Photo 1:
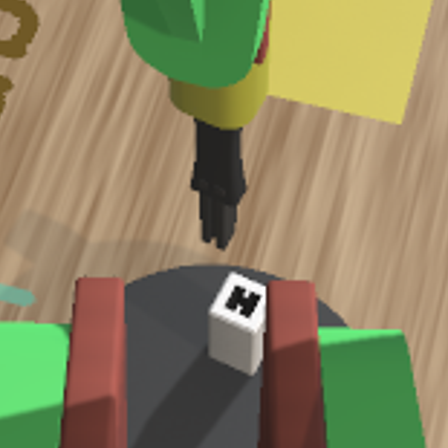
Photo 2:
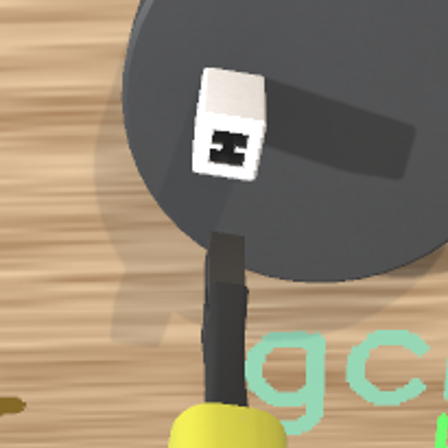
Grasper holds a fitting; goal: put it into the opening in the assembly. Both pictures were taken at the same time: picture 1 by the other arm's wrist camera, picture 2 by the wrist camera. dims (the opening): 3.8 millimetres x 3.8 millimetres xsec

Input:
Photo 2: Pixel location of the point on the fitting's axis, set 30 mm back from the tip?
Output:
(224, 425)

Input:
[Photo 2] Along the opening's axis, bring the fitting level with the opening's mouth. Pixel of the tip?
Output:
(226, 179)

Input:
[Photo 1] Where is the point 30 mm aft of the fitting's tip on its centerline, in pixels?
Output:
(218, 110)

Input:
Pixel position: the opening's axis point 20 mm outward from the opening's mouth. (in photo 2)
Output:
(226, 235)

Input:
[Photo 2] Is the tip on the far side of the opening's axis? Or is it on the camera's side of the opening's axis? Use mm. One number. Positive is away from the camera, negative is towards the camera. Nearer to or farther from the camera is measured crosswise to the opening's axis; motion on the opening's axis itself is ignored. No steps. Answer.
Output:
+3.8

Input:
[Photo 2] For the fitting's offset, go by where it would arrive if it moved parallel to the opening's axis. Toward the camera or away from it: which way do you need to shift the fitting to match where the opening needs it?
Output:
Toward

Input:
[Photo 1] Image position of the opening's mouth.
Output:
(242, 301)

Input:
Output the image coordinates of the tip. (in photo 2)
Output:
(224, 247)

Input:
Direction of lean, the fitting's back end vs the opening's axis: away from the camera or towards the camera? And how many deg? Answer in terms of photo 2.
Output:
0°

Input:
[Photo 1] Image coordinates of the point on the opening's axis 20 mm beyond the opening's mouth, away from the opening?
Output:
(245, 228)

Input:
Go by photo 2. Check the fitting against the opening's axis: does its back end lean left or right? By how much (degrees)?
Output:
Right, 1°

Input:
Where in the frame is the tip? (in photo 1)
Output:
(218, 236)

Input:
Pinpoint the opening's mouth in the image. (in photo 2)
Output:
(228, 148)

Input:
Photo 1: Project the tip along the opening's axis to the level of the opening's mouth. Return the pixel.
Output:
(217, 292)

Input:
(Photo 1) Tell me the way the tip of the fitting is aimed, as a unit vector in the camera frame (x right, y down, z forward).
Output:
[0.01, 0.57, 0.82]
